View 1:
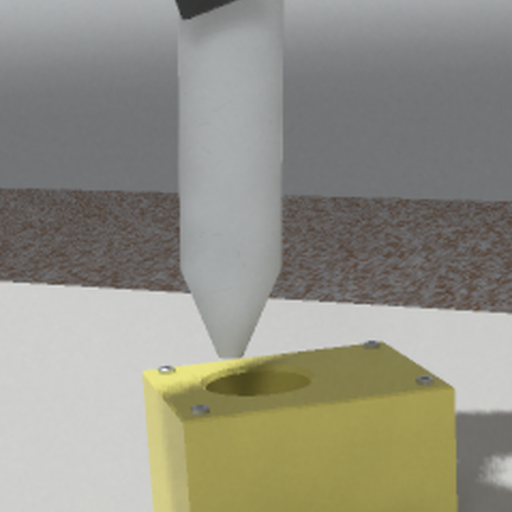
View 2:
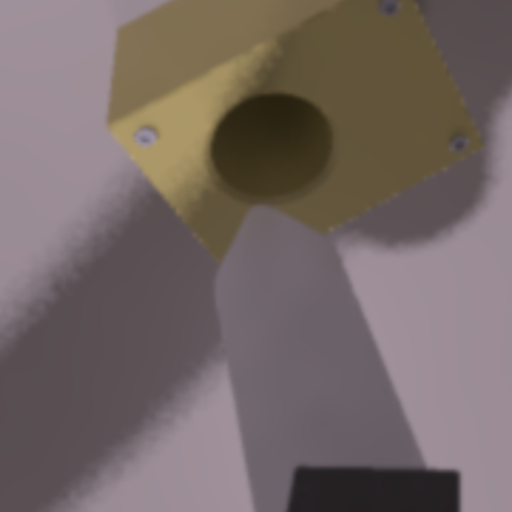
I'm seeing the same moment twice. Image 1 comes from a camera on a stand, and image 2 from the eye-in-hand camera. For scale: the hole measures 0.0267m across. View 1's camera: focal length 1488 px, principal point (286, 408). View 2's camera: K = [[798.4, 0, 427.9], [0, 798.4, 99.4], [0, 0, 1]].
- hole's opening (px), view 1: (258, 379)
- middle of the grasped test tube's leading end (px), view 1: (230, 356)
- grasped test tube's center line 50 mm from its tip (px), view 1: (230, 149)
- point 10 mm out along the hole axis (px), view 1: (256, 341)
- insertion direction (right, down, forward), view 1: [0.05, 0.96, 0.28]
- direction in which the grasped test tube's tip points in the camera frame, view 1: [-0.01, 0.96, 0.27]
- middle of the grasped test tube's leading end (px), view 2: (261, 216)
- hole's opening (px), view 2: (273, 150)
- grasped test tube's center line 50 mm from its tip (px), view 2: (312, 389)
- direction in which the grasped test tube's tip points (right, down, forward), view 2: [-0.34, -0.43, 0.84]
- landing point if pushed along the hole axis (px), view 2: (256, 193)
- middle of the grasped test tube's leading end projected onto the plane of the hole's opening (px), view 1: (232, 391)
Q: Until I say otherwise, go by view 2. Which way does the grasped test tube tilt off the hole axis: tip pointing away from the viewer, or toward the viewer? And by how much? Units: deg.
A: away, 1°
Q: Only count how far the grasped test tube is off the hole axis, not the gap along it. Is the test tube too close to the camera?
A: No.
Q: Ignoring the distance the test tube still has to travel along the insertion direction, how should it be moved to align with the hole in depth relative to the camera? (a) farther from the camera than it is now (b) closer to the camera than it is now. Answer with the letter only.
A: b
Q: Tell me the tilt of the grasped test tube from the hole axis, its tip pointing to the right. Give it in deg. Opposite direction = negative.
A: -3
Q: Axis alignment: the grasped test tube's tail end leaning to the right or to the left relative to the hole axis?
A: right
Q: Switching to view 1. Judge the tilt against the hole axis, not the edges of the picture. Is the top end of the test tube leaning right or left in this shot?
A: Right.
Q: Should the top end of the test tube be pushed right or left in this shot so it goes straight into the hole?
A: Left.
